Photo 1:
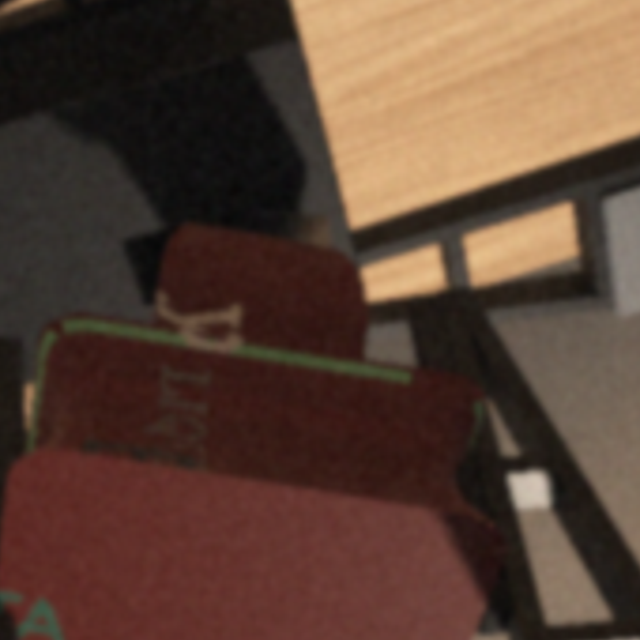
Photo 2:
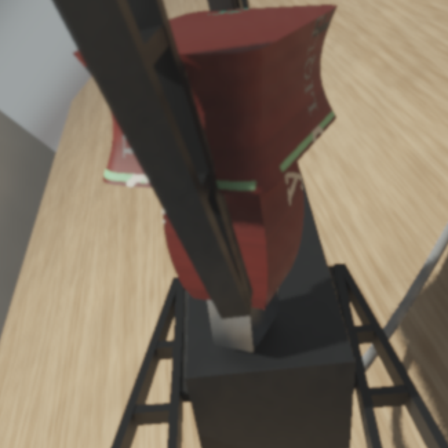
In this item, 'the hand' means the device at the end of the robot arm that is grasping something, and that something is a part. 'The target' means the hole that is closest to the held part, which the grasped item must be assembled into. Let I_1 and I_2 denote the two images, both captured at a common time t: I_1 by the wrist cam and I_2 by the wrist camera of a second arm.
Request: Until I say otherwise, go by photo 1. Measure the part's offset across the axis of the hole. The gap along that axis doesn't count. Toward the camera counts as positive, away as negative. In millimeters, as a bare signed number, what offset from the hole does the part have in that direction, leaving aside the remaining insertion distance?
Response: 2.7
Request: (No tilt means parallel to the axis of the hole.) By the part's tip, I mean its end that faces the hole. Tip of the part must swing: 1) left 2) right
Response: 1
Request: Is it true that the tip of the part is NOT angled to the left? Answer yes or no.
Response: yes
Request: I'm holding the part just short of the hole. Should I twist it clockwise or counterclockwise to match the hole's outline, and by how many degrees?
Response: Counterclockwise, 25 degrees.
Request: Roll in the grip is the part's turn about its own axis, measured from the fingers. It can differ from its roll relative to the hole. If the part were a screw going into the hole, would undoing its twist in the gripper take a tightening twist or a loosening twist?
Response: It would take a loosening twist of 14 degrees.
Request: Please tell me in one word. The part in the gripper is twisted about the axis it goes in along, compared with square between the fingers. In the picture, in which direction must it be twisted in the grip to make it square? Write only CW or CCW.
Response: CCW
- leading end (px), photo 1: (252, 235)
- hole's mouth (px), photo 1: (201, 255)
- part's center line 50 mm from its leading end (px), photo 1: (235, 596)
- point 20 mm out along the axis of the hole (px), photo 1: (211, 371)
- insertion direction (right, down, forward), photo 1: [-0.02, -0.61, 0.79]
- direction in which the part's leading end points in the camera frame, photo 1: [0.08, -0.63, 0.77]
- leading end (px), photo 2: (248, 328)
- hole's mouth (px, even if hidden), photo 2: (238, 316)
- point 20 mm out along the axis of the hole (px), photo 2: (227, 230)
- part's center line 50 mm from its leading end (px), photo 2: (218, 36)
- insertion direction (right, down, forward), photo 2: [0.09, 0.75, 0.65]
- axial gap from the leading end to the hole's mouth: 1.8 mm
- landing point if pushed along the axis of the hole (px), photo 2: (249, 335)
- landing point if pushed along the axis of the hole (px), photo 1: (251, 226)
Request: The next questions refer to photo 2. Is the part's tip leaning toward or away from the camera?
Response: It's leaning toward the camera.
